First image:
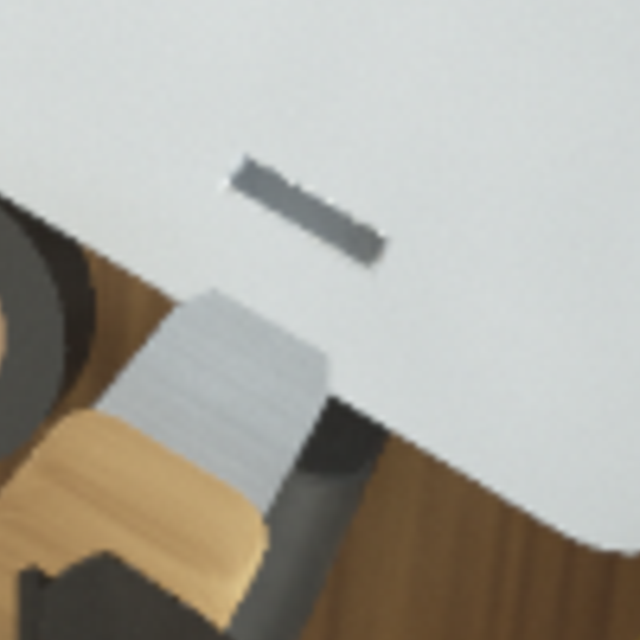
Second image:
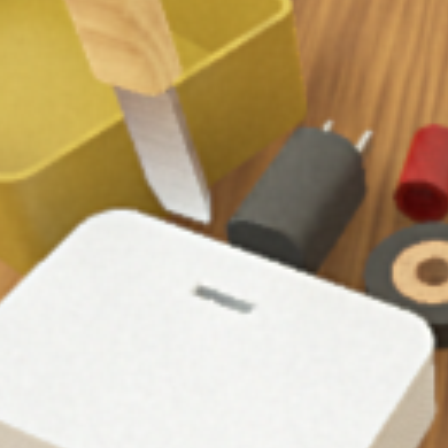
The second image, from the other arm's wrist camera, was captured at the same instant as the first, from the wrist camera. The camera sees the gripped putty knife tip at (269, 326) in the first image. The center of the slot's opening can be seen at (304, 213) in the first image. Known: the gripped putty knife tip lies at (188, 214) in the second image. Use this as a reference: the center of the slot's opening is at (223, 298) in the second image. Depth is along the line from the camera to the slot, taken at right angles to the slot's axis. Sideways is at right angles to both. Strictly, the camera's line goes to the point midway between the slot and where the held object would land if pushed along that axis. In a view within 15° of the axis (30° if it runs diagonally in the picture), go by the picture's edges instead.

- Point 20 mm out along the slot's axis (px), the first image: (250, 279)
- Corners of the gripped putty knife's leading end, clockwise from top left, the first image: (214, 288), (329, 355), (324, 365), (209, 298)
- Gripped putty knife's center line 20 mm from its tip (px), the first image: (214, 409)
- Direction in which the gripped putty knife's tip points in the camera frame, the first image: [0.33, -0.19, 0.92]
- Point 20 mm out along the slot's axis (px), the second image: (208, 240)
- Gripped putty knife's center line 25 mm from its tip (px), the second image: (158, 130)
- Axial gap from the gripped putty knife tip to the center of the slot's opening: 26.9 mm
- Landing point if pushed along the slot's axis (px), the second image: (209, 293)
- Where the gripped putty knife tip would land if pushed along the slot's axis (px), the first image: (340, 231)
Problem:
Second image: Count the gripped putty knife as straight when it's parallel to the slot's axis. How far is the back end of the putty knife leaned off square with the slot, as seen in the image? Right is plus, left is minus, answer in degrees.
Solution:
-3°
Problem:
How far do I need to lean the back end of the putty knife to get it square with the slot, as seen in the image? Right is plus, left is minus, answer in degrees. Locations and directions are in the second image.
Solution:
3°
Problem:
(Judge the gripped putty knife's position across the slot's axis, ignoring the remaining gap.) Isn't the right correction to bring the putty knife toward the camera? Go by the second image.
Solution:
Yes
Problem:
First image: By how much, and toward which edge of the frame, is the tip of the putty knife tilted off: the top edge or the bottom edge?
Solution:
2° toward the bottom edge
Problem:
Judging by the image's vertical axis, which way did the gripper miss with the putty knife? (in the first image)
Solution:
Down
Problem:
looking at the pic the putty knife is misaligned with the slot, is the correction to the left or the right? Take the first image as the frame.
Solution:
to the left
